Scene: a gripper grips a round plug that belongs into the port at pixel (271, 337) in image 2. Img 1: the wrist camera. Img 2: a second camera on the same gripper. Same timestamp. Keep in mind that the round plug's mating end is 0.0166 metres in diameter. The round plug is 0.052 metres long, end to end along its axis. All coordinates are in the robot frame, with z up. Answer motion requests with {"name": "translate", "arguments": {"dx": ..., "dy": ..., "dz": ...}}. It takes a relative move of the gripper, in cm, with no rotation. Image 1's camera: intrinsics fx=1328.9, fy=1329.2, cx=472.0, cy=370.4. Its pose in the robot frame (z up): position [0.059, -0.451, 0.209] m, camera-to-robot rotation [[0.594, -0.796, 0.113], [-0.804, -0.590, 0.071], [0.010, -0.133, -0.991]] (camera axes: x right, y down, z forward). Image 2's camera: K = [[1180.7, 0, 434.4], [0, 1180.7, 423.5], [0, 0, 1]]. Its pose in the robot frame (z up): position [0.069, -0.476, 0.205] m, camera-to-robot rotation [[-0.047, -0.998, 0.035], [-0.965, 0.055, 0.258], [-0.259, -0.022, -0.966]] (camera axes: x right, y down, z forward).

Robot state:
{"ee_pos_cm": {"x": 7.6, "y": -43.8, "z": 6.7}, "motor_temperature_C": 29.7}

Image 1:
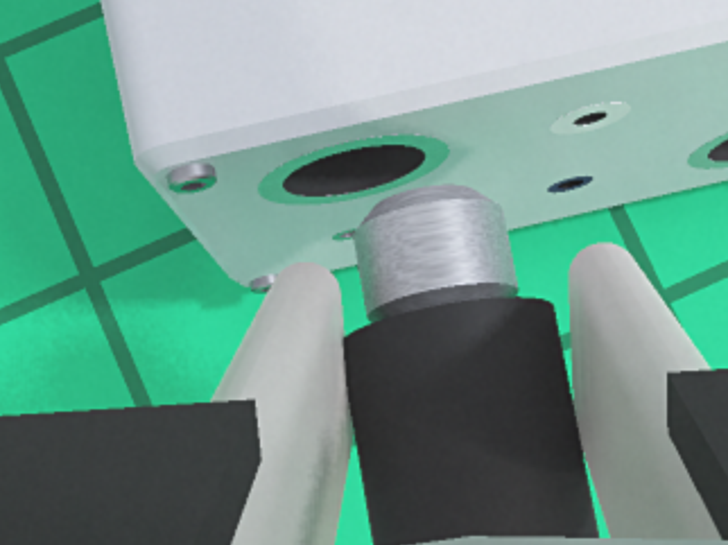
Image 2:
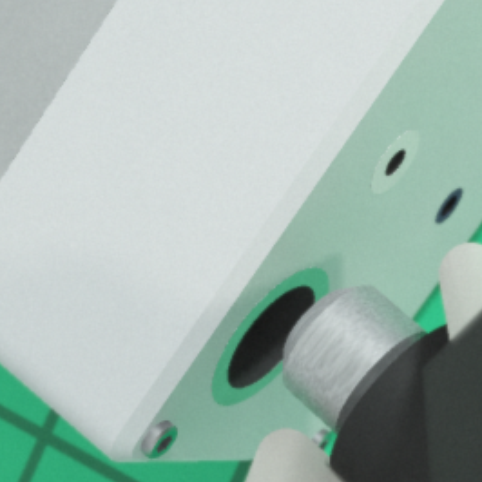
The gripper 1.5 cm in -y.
{"name": "translate", "arguments": {"dx": 0.0, "dy": -1.5, "dz": 0.0}}
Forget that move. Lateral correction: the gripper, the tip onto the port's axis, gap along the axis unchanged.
{"name": "translate", "arguments": {"dx": -0.5, "dy": 0.4, "dz": -1.2}}
